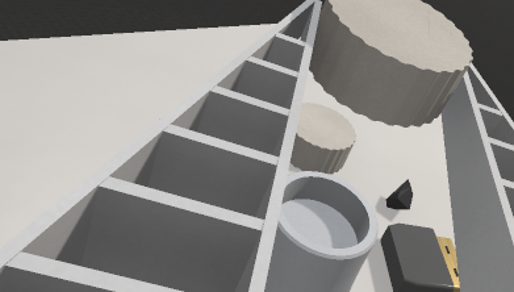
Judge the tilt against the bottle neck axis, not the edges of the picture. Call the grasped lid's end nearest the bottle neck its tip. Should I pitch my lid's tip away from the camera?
No.

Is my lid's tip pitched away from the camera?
Yes.

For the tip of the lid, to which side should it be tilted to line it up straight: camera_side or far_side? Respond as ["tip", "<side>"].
["tip", "camera_side"]

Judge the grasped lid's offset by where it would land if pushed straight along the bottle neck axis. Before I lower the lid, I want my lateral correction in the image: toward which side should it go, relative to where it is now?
The right.

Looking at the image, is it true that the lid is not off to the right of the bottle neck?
Yes

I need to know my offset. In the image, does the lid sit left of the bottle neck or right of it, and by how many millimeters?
Left of it, 4 mm
